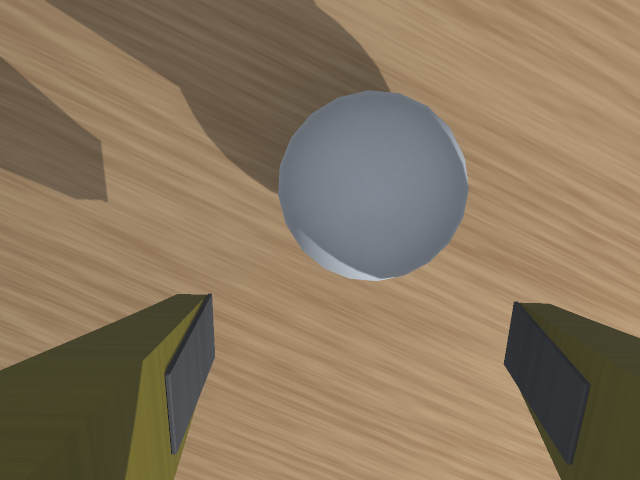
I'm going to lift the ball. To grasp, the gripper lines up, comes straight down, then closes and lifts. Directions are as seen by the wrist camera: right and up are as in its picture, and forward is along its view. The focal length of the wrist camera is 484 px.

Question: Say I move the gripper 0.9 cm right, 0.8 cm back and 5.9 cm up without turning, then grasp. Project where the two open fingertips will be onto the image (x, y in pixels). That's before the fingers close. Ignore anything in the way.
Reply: (248, 56) and (566, 64)

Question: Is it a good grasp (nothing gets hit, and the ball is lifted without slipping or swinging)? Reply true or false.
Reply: false

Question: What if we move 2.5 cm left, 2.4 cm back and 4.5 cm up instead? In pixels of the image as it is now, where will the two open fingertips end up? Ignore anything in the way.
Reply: (48, 102) and (424, 111)

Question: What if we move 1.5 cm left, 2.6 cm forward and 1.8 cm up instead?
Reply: (181, 247) and (420, 253)
